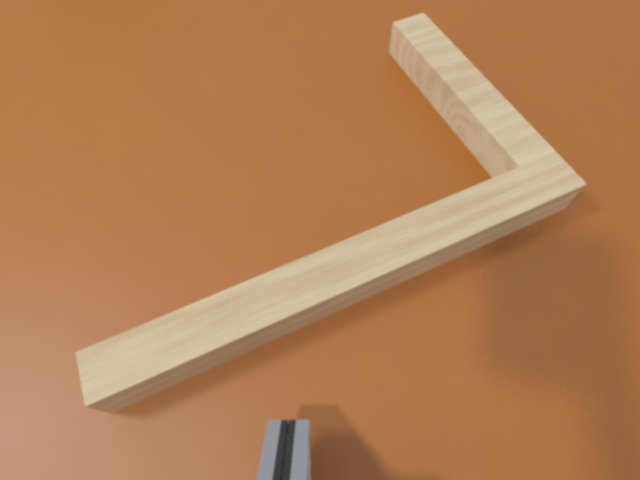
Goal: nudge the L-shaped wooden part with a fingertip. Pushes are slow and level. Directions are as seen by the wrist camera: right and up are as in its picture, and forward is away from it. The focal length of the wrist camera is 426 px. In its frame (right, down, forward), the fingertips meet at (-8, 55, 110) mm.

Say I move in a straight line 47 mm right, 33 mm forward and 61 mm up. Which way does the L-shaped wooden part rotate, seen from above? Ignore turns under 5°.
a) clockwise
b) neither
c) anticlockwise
b

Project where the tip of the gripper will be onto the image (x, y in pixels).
(438, 221)
